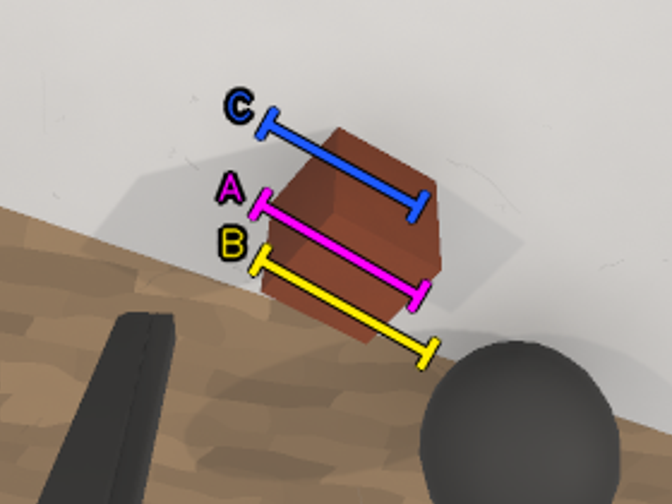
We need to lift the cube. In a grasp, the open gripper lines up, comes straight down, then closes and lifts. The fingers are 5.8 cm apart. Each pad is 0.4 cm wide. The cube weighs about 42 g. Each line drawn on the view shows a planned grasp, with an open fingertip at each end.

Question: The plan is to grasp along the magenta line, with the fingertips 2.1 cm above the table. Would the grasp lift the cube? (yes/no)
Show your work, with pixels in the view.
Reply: Open fingertips: [260, 204] and [419, 296]
Way in: clear.
The fingers overlap it by 1.5 cm from their tips.
Width at the pads: 3.5 cm
Once gripped, the pads press on it head-on.
Weight: about 42 g
Center of mass: [352, 234], 0.5 cm horizontally from the middle of where it's gripped
The pads can hold that.
Answer: yes
